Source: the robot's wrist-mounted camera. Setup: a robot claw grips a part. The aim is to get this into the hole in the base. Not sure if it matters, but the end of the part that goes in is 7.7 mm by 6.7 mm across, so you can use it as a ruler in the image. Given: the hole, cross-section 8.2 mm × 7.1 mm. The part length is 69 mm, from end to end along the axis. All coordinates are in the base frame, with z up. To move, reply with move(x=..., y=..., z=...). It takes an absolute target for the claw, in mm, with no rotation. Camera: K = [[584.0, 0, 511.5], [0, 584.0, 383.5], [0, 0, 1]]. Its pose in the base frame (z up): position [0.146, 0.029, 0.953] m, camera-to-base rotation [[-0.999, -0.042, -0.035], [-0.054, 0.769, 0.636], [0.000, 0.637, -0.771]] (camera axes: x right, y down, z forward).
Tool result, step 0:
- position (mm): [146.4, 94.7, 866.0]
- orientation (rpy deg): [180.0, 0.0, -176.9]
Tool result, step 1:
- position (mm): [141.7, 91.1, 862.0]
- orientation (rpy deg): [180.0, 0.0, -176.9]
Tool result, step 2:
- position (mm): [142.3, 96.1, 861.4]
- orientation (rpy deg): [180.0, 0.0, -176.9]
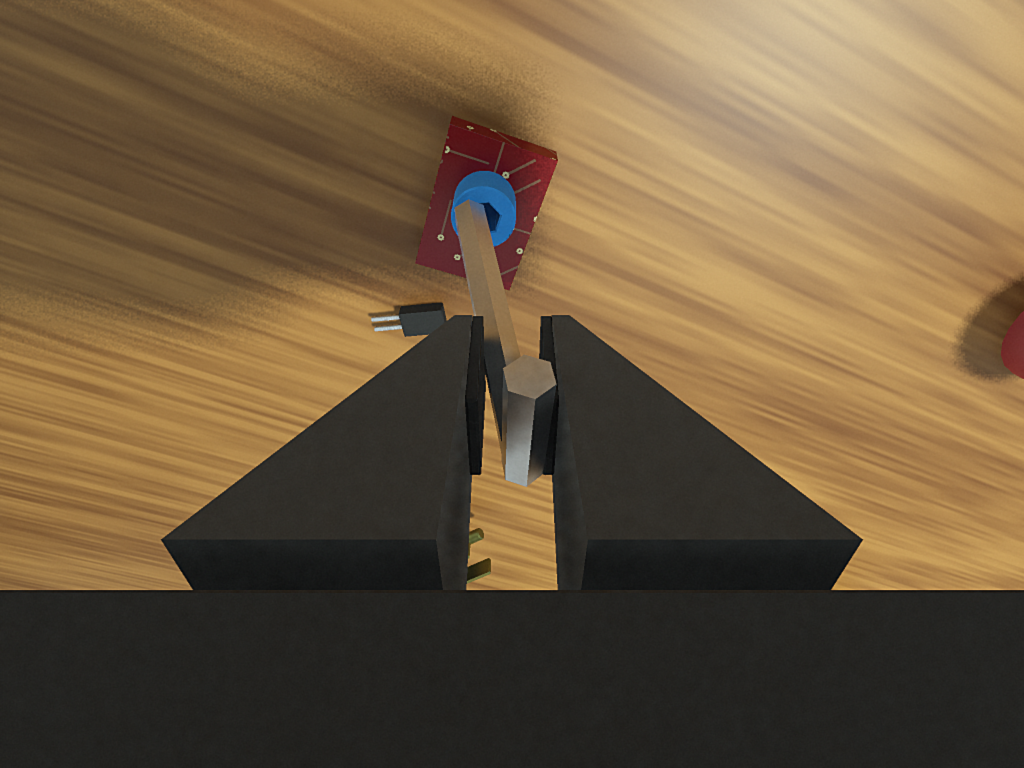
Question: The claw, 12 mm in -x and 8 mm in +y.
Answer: move(x=130.3, y=104.1, z=861.4)
